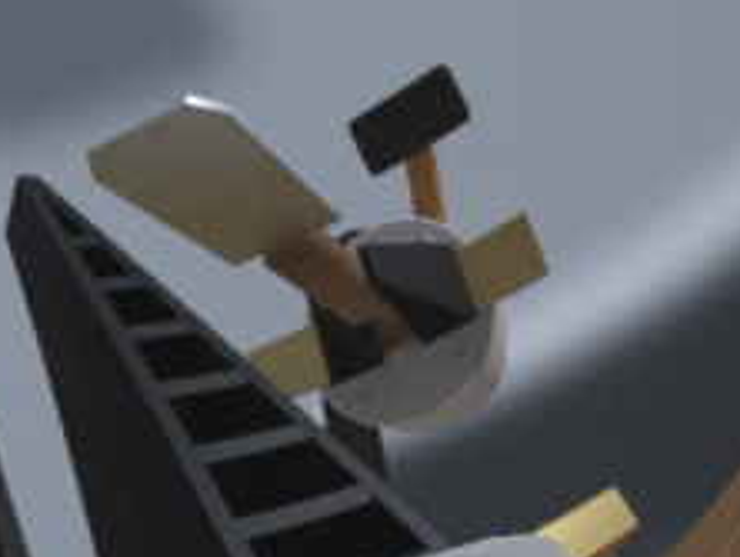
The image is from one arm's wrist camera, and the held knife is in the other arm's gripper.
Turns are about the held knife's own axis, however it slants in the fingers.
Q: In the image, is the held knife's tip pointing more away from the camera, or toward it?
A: Toward
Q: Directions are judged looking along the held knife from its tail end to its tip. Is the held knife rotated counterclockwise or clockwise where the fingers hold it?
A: Counterclockwise
